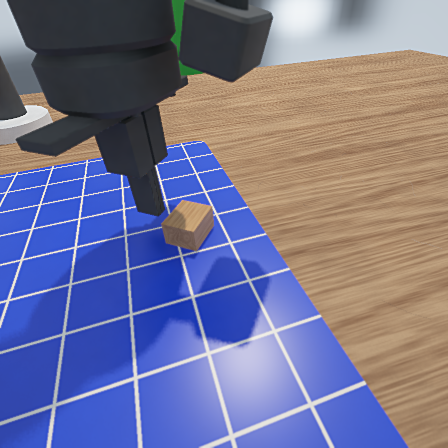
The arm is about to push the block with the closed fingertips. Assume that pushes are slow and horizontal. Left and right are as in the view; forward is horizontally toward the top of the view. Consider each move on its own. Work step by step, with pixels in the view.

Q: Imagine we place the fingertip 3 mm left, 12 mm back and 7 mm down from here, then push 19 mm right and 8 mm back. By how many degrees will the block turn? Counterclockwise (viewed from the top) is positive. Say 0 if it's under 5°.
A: Center of mass: [189, 224]
Path: [146, 229] to [170, 236]
Looking along the push, its line passes 13 mm right of the center of mass.
Pushing on the right turns it counterclockwise.
Answer: 28

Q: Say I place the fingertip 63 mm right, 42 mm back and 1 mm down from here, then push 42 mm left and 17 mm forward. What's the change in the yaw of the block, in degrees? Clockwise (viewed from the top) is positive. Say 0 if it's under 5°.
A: Center of mass: [189, 224]
Path: [240, 250] to [176, 234]
Looking along the push, its line passes 15 mm left of the center of mass.
Pushing on the left turns it clockwise.
Answer: 50

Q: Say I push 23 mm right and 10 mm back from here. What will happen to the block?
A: Center of mass: [189, 224]
Path: [151, 211] to [181, 218]
The line of the push goes through the center of mass.
That leaves almost no lever to turn it.
Answer: It slides along with almost no turn.

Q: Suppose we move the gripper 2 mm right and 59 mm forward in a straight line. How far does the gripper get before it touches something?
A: Path of the gripper's tip: [151, 211] to [166, 172]
Height above the table: 13 mm to 13 mm
Nothing is in the way.
Answer: All the way

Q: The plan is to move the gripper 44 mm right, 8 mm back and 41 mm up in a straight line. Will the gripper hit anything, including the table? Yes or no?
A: Path of the gripper's tip: [151, 211] to [206, 163]
Height above the table: 13 mm to 54 mm
Nothing is in the way.
Answer: No
